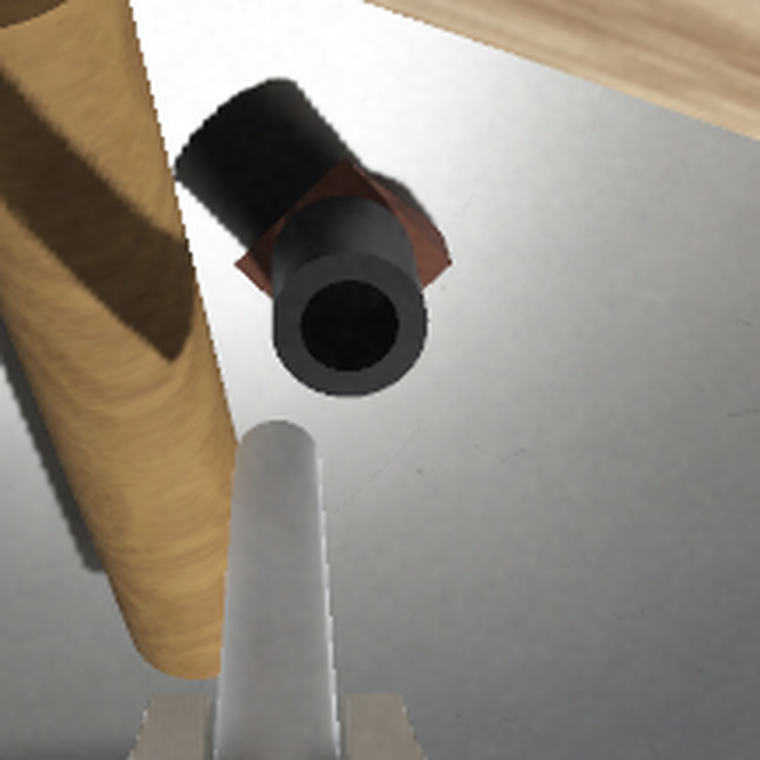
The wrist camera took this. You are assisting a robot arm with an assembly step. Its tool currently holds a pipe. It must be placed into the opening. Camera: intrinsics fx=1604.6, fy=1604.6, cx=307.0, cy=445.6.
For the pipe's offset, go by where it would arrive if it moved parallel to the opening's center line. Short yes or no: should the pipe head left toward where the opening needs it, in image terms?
No
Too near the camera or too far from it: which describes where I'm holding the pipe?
Too far from it.
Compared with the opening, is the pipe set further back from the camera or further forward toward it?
Further back
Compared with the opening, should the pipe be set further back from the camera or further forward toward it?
Further forward
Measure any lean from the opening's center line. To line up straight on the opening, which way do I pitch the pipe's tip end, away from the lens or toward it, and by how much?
Toward the lens, 6°
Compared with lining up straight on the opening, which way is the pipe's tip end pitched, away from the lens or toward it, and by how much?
Away from the lens, 6°
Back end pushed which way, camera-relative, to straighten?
Away from the camera.
